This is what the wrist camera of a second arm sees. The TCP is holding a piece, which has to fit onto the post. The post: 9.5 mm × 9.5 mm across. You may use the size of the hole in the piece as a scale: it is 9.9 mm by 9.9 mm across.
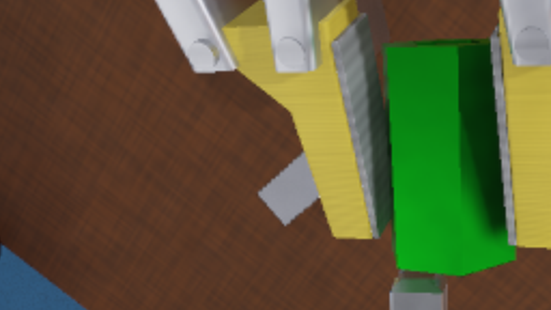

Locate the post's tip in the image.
(419, 274)
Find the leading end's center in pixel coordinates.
(451, 254)
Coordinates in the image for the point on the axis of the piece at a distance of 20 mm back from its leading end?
(448, 141)
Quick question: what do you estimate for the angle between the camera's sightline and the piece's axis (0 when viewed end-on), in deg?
71°
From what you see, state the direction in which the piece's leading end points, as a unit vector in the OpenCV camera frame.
[0.04, 0.95, 0.32]
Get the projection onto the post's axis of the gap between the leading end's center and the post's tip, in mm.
3.6 mm
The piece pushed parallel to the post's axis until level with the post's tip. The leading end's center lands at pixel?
(451, 274)
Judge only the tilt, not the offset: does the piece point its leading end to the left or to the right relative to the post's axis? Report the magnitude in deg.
Right, 1°
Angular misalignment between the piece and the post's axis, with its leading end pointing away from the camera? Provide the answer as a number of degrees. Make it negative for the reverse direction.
4
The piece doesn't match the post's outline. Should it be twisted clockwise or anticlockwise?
clockwise
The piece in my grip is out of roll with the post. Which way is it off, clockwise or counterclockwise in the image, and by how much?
Counterclockwise, by 12°.
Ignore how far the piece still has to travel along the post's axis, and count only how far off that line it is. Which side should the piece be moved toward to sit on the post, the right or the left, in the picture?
left
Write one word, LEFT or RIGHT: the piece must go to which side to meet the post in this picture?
LEFT
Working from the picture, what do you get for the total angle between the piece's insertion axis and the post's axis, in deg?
4°
